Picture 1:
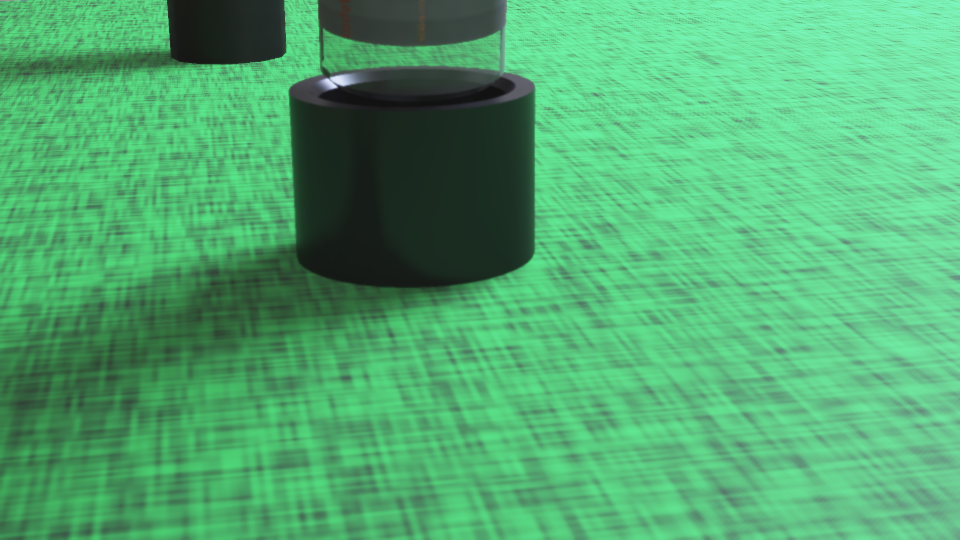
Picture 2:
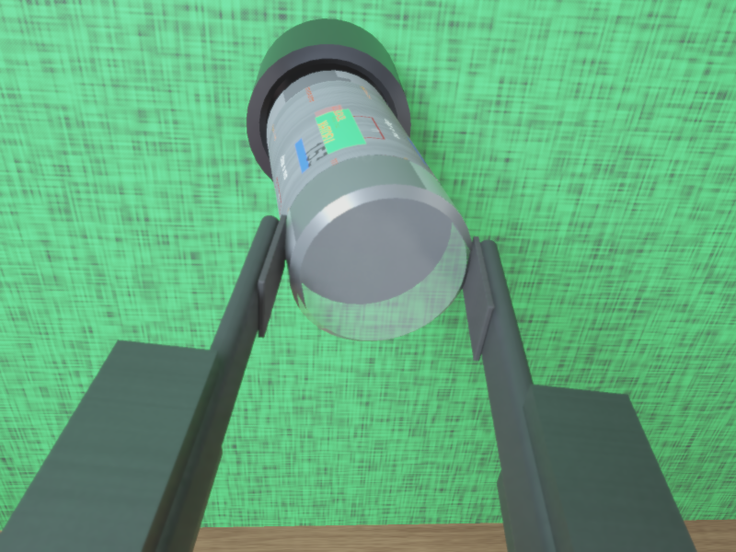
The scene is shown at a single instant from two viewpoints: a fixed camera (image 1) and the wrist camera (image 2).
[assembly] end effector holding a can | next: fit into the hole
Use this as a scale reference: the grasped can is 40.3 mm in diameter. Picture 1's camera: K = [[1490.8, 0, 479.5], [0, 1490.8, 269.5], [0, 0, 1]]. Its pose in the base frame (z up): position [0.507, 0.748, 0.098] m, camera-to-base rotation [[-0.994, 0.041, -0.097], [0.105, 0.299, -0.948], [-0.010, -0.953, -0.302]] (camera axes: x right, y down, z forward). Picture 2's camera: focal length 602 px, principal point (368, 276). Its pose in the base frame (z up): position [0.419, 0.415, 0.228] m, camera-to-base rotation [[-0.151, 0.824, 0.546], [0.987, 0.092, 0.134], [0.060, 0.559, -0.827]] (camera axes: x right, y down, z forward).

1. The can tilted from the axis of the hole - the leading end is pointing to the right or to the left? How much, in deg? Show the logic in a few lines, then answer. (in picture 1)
Leading end at (412, 74)
10 mm back along its center line: (412, 30)
If it were straight, that would be at (411, 29)
The difference has a component of 0.8 px to the right
At about 4.63 px/mm, that's 0.8 / 4.63 = 0.2 mm
Its rear end leans asin(0.2 / 10) = 1° that way, so its leading end points to the left
=> 1° left

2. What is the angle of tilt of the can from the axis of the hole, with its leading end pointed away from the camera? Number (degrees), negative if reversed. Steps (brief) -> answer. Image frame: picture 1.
Leading end at (412, 74)
10 mm back along its center line: (412, 30)
If it were straight, that would be at (411, 29)
The difference has a component of 0.9 px nearer to the camera
At about 0.68 px/mm, that's 0.9 / 0.68 = 1.3 mm
Its rear end leans asin(1.3 / 10) = 7° that way, so its leading end points further from the camera
=> +7

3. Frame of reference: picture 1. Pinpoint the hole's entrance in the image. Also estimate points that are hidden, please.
(412, 86)

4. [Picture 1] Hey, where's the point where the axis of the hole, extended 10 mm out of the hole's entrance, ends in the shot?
(411, 41)

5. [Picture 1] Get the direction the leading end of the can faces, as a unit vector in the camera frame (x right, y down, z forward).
[-0.01, 0.90, 0.43]

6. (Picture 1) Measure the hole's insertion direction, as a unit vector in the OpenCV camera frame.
[0.01, 0.95, 0.30]

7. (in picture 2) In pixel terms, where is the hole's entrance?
(329, 129)

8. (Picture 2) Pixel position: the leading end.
(329, 132)

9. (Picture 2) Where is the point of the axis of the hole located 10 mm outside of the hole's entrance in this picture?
(329, 141)

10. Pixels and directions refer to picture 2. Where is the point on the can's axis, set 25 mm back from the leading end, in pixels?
(341, 163)

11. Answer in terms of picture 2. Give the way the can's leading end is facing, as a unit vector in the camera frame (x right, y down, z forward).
[-0.19, -0.56, 0.81]

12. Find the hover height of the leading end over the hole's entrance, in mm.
2.6

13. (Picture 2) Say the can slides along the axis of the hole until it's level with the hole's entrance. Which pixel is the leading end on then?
(329, 129)

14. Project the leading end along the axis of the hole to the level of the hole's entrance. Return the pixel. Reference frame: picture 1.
(413, 86)
